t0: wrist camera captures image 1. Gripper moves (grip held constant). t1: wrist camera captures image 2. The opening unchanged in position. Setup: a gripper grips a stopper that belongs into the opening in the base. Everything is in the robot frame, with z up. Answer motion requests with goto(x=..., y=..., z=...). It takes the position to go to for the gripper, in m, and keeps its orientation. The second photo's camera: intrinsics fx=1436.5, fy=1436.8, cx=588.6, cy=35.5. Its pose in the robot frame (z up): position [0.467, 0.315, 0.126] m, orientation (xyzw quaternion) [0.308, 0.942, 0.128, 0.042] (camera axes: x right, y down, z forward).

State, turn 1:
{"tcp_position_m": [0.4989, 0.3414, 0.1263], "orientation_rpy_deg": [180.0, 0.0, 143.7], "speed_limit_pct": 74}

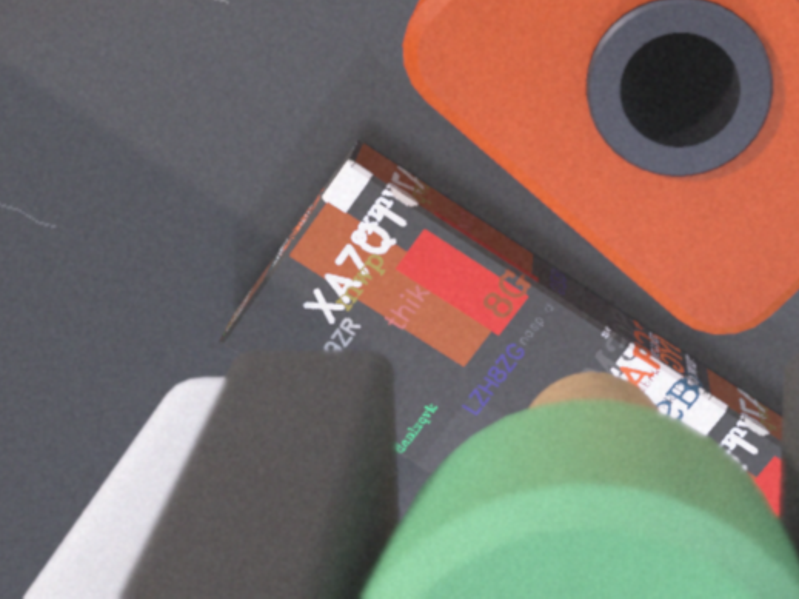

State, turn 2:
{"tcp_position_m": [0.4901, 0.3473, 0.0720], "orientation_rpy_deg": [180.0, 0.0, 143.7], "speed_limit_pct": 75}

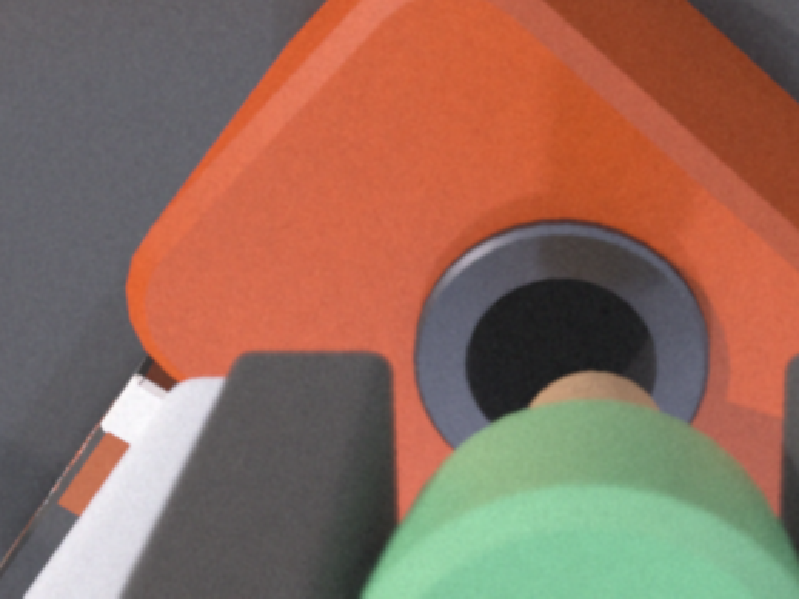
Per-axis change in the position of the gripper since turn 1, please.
[-0.0088, 0.0059, -0.0543]
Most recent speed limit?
75%
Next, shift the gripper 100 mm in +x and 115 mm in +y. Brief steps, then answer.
Now at [0.4901, 0.3473, 0.0720]
Move by [0.1000, 0.1150, 0.0000]
x: 0.4901 + 0.1000 = 0.5901
y: 0.3473 + 0.1150 = 0.4623
z: 0.0720 + 0.0000 = 0.0720
Final answer: goto(x=0.5901, y=0.4623, z=0.0720)
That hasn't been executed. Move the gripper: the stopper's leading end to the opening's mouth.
goto(x=0.4903, y=0.3442, z=0.0665)
